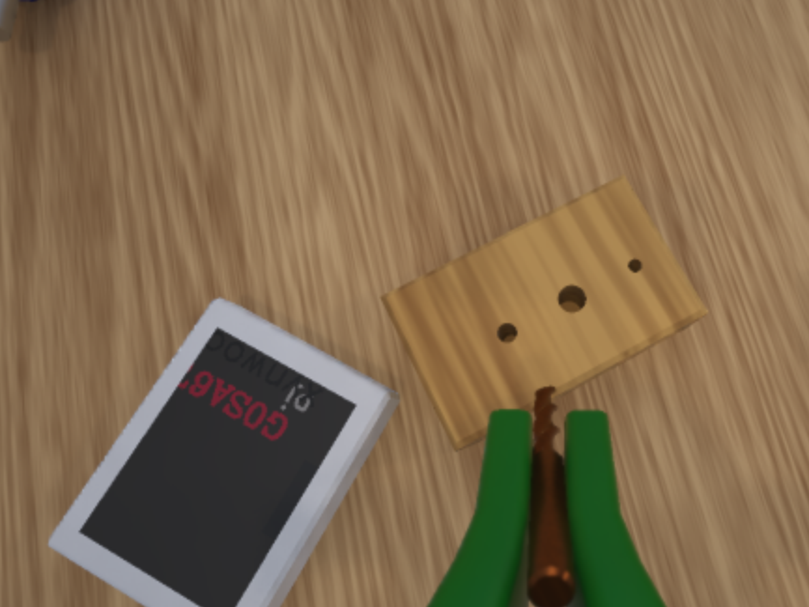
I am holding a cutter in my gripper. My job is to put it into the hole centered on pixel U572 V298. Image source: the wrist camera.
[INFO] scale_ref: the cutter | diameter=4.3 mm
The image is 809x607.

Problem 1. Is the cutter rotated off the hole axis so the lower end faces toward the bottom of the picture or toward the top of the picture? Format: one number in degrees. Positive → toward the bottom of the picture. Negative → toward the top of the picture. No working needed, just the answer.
-21
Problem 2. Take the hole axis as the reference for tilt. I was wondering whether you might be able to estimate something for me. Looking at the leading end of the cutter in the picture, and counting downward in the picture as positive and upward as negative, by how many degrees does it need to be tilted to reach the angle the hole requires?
+21°
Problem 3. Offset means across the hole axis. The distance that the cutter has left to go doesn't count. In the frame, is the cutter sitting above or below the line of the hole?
Below
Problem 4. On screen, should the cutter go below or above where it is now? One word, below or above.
above
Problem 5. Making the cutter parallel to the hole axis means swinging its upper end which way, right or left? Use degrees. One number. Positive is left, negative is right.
+1
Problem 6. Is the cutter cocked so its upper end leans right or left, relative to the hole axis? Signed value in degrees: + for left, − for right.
-1
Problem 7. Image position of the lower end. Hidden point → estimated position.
(545, 391)
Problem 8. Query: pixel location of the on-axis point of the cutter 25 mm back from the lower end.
(546, 440)
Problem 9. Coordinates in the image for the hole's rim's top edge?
(571, 285)
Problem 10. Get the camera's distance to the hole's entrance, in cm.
11.4 cm
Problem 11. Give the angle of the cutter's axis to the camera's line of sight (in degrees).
17
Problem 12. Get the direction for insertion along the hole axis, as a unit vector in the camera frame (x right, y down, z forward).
[-0.01, 0.22, 0.97]
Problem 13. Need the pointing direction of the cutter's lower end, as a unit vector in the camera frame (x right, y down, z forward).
[-0.02, -0.13, 0.99]
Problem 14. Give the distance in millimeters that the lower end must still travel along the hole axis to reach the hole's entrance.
Can't tell exactly when looking along the axis: roughly 0 to 4 mm. A side view would settle it.
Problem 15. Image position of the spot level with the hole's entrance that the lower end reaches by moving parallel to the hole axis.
(545, 391)
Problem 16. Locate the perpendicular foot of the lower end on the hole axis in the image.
(572, 298)
